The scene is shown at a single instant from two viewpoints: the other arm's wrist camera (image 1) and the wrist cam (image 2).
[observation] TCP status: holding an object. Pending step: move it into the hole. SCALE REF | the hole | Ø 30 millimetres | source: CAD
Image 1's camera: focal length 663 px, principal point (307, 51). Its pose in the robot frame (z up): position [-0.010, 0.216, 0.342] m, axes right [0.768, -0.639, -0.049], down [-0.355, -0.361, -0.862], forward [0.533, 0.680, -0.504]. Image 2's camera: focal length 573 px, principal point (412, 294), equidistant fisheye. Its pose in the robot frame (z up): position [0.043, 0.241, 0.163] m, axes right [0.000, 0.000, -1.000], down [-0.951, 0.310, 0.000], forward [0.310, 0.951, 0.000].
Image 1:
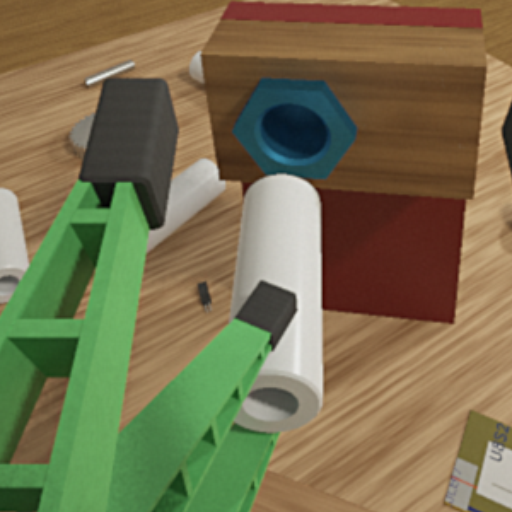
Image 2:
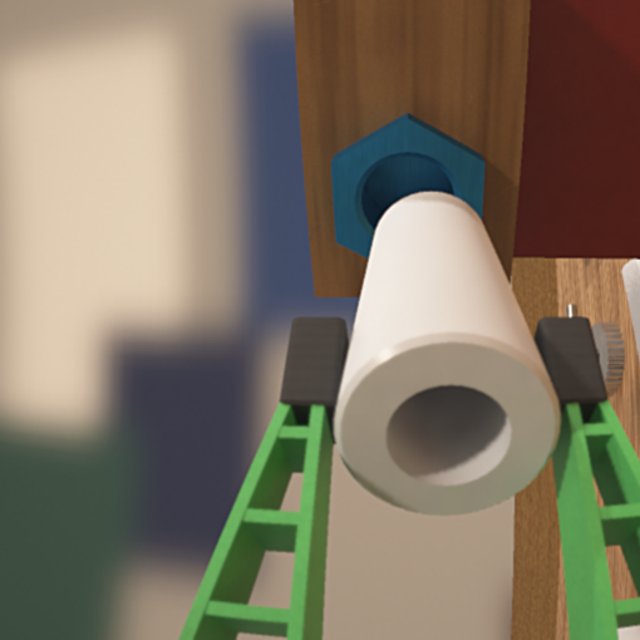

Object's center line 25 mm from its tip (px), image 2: (434, 282)
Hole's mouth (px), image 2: (407, 203)
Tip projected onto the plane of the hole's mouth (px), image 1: (297, 146)
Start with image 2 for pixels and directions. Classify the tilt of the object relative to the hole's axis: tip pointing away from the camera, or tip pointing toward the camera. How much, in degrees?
9.1° away
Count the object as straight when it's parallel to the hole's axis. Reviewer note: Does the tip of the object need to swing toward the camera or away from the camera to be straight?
The tip needs to swing 9.1° toward the camera.
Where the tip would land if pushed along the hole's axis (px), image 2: (427, 197)
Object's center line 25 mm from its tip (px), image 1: (279, 252)
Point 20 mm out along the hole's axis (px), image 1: (283, 165)
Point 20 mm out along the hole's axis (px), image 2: (407, 229)
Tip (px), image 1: (281, 204)
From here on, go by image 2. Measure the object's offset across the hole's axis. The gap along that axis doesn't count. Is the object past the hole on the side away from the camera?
No
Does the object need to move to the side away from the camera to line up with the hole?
Yes
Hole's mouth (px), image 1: (292, 135)
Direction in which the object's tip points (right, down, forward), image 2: [0.00, -0.37, 0.93]
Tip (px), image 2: (430, 247)
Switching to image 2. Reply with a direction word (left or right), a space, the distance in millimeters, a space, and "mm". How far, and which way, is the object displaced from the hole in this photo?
right 6.2 mm
